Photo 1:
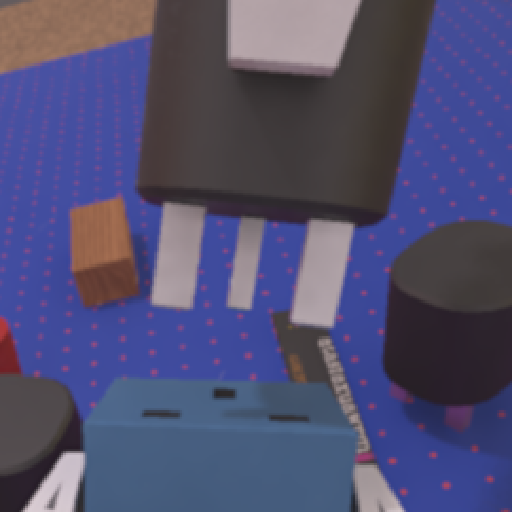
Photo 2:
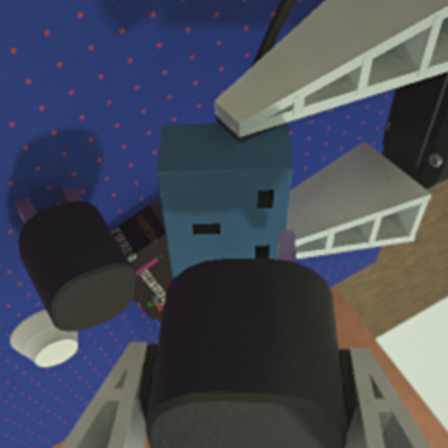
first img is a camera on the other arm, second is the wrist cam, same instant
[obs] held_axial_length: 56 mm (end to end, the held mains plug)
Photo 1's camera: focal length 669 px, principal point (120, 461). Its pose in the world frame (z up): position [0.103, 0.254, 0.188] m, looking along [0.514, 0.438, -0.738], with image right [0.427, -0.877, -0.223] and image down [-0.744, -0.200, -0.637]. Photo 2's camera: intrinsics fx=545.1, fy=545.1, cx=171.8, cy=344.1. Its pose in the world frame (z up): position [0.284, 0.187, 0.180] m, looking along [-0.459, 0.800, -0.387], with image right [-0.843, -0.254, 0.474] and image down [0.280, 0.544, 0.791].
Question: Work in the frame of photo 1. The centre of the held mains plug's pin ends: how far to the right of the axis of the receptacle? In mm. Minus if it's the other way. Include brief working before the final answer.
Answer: Tip at (238, 311), receptacle at (224, 402)
Gap along the axis ≈ 17.4 mm
Pushed straight in, it lands at (233, 409)
Its miss has a component of 9.8 px to the right
Scale that way ≈ 5.47 px/mm
Offset = 9.8 / 5.47 = 1.8 mm
Final answer: 1.8
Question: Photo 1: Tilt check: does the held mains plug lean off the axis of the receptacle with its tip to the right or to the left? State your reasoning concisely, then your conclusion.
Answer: Tip at (238, 311)
30 mm back along its center line: (270, 120)
If it were straight, that would be at (249, 119)
The difference has a component of 21.7 px to the right
At about 6.43 px/mm, that's 21.7 / 6.43 = 3.4 mm
Its back end leans asin(3.4 / 30) = 7° that way, so its tip points to the left
Final answer: Left
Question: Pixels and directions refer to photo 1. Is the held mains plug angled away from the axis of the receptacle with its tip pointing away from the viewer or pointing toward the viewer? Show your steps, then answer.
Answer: If it were straight, the held mains plug would be seen about 83° from end-on
It's seen about 86° from end-on
Its back end leans 86 - 83 = 3° away from the viewer, so its tip points toward the viewer
Final answer: Toward
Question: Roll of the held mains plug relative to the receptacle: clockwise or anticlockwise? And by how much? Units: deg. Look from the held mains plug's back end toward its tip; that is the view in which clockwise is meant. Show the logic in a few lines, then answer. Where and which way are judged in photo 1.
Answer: Across its tip, its midline runs from (158, 301) to (321, 322)
Matched to the receptacle, that would run from (158, 301) to (321, 322)
So it's rolled about 0°
Final answer: 0°
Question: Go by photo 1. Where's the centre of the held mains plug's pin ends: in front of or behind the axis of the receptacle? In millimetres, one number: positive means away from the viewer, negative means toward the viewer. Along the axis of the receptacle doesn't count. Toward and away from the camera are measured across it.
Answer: -4.6
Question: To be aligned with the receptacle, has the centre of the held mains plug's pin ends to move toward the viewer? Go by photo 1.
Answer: No
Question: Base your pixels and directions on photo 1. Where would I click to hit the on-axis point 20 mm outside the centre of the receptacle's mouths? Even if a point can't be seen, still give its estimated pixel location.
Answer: (229, 293)
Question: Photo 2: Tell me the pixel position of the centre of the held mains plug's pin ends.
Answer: (248, 269)
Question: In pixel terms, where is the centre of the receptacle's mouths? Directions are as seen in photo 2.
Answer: (231, 228)
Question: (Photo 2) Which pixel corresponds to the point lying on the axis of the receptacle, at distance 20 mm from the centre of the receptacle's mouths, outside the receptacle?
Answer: (231, 280)
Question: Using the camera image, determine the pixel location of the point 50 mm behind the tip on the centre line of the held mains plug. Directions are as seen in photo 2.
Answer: (244, 425)
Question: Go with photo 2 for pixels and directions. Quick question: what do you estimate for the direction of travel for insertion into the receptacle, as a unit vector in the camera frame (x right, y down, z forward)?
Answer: [0.06, -0.84, 0.53]
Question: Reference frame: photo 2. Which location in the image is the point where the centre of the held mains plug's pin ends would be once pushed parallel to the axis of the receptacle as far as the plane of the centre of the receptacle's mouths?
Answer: (247, 223)
